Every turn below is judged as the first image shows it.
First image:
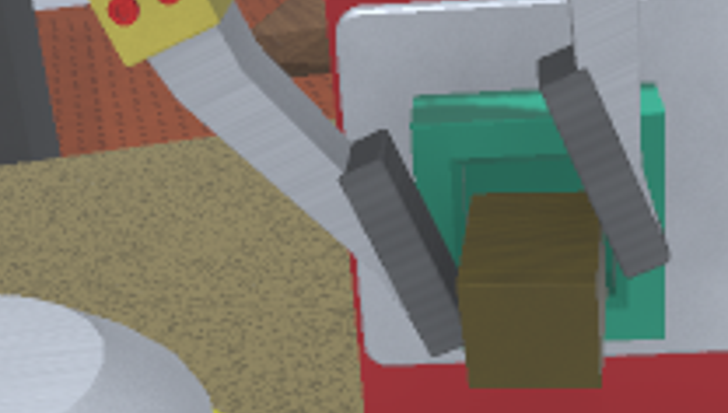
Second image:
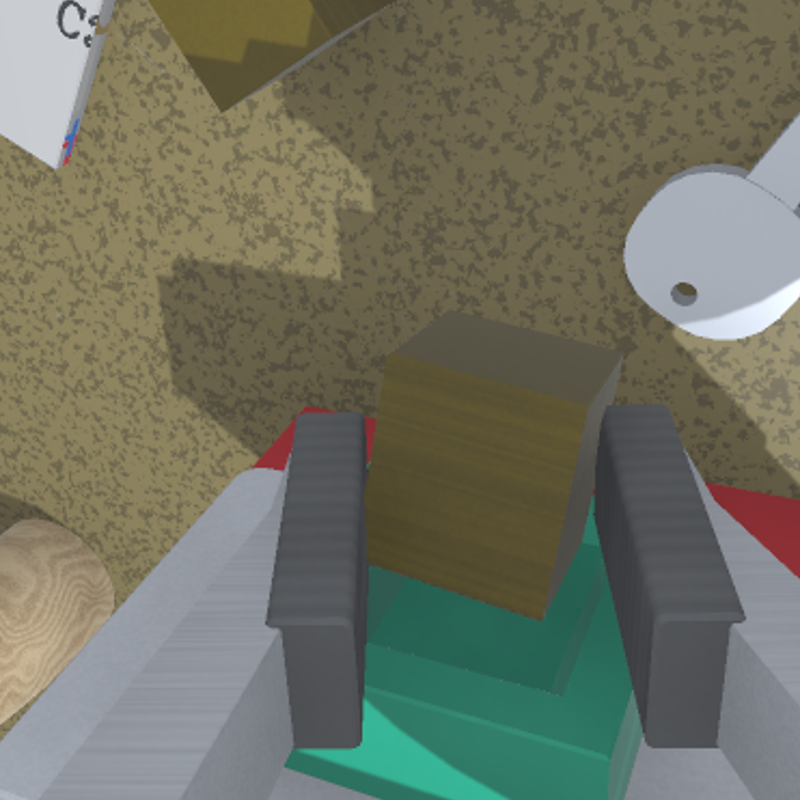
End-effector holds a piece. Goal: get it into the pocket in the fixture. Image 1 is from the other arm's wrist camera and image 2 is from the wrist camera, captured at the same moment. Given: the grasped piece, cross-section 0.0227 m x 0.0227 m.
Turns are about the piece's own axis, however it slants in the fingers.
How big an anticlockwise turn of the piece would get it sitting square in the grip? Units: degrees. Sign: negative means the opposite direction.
+19
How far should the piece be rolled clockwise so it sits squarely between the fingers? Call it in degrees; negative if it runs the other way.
-19
